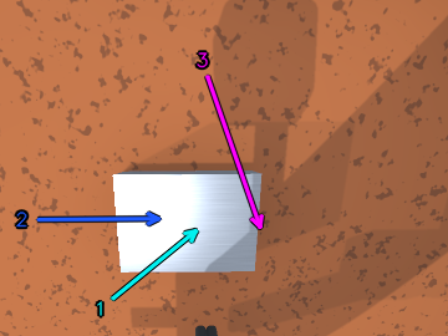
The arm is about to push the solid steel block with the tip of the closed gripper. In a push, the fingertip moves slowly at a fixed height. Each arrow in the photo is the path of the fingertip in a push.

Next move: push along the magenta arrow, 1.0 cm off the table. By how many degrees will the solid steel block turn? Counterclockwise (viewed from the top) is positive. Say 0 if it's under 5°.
-41

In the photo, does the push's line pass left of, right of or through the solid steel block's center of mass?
Right of it

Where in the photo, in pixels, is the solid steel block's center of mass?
(187, 220)

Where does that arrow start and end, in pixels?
From (207, 76) to (260, 227)
